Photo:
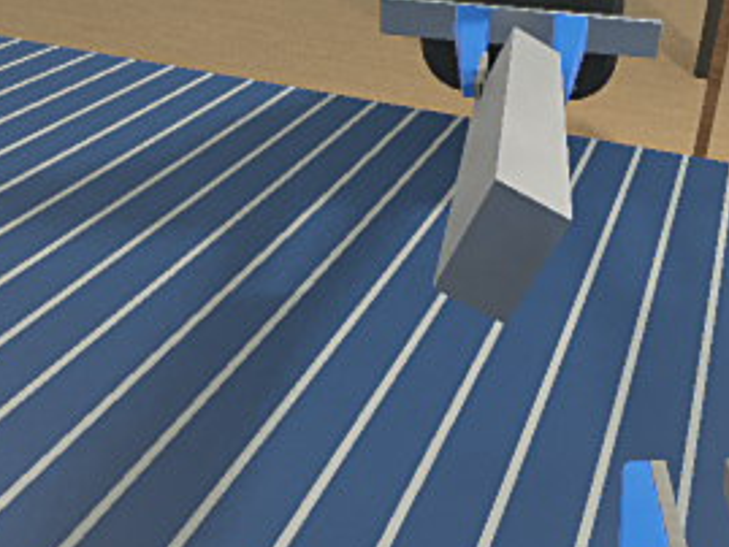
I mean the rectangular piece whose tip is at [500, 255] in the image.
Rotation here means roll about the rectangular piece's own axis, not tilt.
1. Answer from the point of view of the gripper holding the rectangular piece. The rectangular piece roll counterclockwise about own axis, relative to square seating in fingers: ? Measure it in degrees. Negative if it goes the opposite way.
25.2
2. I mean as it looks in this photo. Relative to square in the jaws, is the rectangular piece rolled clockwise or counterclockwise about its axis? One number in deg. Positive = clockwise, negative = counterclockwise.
25.2
